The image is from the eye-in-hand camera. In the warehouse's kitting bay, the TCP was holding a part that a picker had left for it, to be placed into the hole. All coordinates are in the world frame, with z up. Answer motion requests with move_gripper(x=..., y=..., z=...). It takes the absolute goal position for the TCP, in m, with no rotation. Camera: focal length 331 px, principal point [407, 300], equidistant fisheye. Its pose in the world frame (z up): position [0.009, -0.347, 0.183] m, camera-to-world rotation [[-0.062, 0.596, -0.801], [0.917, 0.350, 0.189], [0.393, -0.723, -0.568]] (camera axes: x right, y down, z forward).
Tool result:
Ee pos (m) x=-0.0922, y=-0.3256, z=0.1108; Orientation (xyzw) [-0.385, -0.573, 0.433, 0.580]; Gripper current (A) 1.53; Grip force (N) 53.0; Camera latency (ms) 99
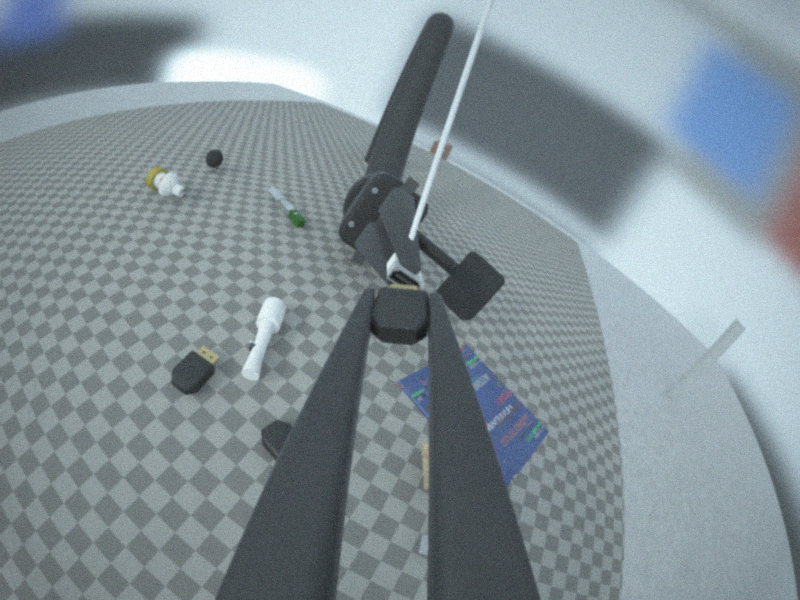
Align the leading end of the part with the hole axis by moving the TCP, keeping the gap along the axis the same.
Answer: move_gripper(x=-0.0921, y=-0.3241, z=0.1104)
